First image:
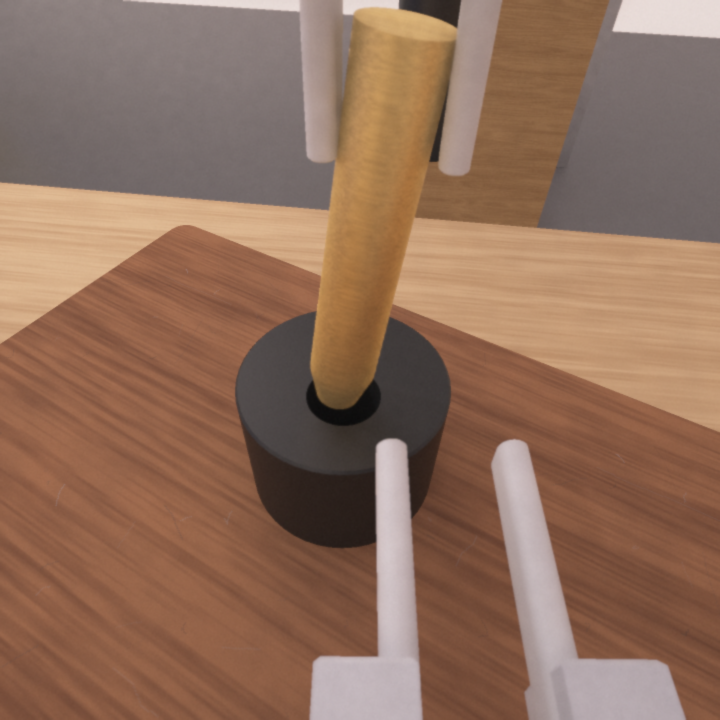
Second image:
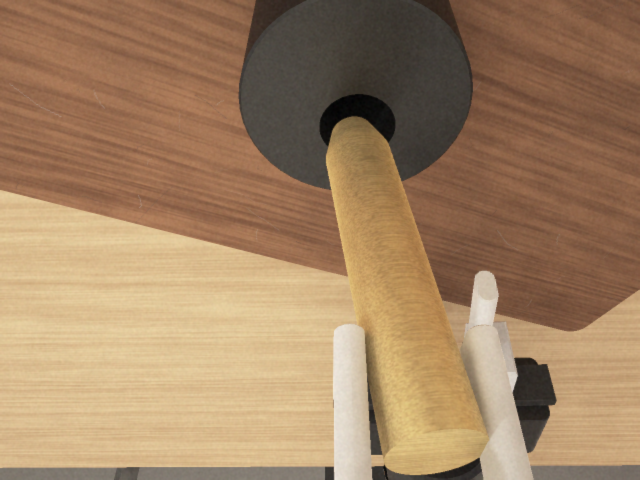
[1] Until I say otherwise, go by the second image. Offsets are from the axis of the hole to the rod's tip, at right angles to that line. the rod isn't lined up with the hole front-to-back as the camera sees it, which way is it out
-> back, away from the camera
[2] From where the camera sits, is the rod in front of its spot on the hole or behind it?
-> behind
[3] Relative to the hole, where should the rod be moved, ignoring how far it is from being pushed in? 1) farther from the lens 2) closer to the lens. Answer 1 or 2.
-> 2
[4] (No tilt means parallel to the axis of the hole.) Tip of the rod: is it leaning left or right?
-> Left.
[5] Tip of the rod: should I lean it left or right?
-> Right.
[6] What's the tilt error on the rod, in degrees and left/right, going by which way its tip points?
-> 7° left
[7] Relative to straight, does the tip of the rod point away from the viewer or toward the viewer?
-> away
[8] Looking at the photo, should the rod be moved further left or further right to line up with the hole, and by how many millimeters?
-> Further right, 1.9 mm
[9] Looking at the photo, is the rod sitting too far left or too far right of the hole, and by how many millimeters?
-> Too far left, 1.9 mm
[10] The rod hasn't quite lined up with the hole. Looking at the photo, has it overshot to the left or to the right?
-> It has overshot to the left.
